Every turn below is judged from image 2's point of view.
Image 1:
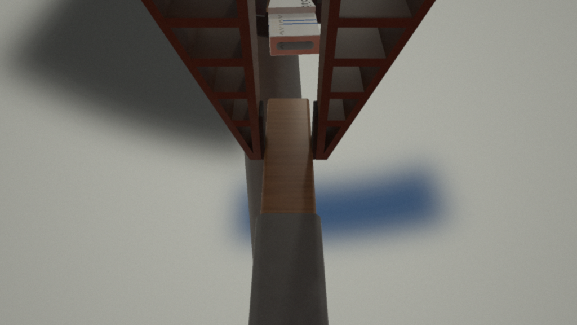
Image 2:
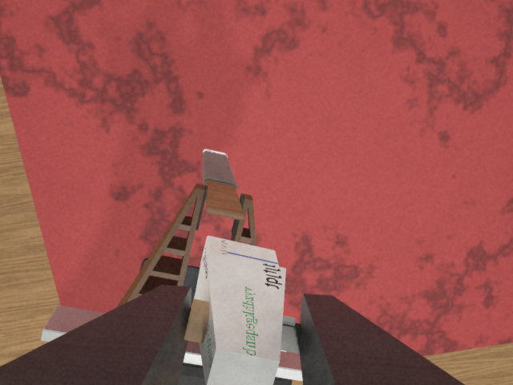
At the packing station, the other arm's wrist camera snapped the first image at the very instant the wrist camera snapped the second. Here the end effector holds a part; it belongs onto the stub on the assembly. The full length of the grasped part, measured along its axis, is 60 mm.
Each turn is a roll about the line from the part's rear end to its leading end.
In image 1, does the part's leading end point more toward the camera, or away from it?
toward
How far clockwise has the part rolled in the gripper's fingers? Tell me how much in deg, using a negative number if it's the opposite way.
+11
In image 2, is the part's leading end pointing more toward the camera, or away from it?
away
